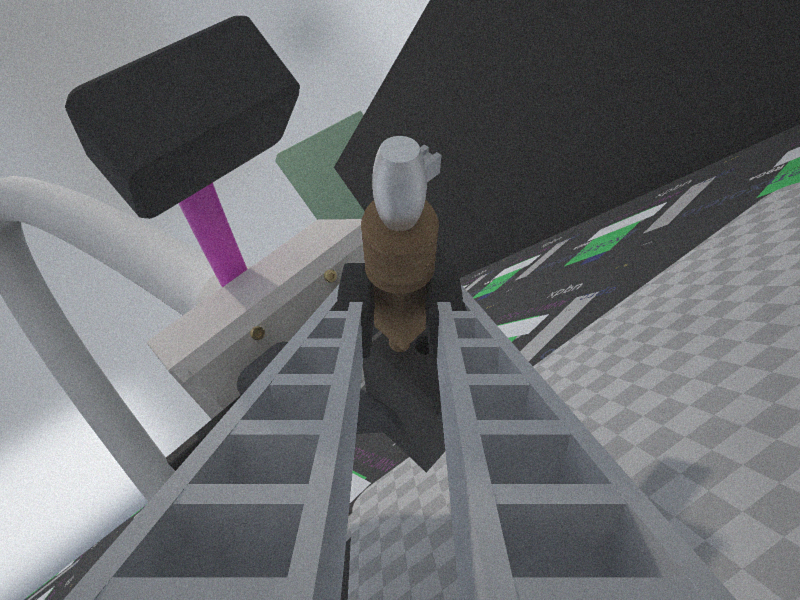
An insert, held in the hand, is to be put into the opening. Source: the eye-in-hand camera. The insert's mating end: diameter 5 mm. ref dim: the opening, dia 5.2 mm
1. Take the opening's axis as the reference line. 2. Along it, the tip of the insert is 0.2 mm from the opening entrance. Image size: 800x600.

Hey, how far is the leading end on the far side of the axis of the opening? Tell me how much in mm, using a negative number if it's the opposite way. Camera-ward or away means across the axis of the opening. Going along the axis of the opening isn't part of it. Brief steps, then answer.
Leading end at (399, 343), opening at (425, 344)
Gap along the axis ≈ 0.2 mm
Pushed straight in, it lands at (399, 343)
Its miss has a component of 0.1 px away from the camera
Scale that way ≈ 3.71 px/mm
Offset = 0.1 / 3.71 = 0.0 mm
Answer: 0.0
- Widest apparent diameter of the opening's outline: 22 px
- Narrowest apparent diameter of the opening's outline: 19 px
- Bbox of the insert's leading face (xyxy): [389, 334, 410, 352]
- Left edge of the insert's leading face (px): (389, 342)
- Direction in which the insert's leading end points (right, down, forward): [0.00, 0.55, 0.84]
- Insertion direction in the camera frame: [0.00, 0.55, 0.84]
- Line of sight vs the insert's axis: 28°
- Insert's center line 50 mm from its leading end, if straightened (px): (399, 187)
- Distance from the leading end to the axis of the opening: 6.2 mm
